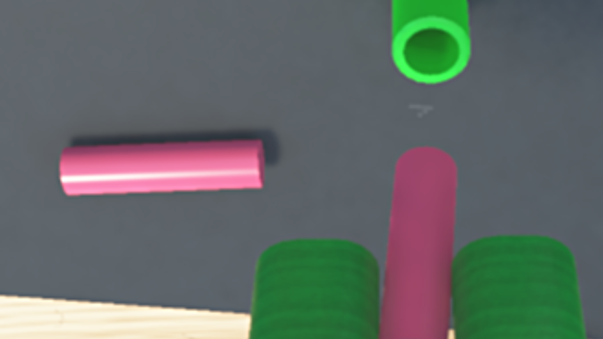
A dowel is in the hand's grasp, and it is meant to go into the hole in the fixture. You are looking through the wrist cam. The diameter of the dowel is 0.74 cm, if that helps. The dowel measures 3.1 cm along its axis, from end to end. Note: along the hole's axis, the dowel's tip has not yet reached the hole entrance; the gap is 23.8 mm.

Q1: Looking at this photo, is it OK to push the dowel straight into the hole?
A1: Not yet. Tilt the dowel's back end 4° to the right, pivoting on its tip. Shift the dowel 1.2 mm to the right and 0.7 mm nearer to the camera. Then slide it straight in.
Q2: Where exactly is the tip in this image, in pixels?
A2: (426, 170)
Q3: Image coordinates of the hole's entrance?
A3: (431, 52)
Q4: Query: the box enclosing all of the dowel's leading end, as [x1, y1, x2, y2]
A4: [395, 147, 456, 193]
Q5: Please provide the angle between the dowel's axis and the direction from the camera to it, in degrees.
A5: 40
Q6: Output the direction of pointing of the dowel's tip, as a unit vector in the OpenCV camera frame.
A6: [0.06, -0.71, 0.70]
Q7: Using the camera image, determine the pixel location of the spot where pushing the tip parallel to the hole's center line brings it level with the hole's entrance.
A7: (422, 56)
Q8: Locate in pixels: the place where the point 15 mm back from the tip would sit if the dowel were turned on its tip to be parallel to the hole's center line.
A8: (428, 256)
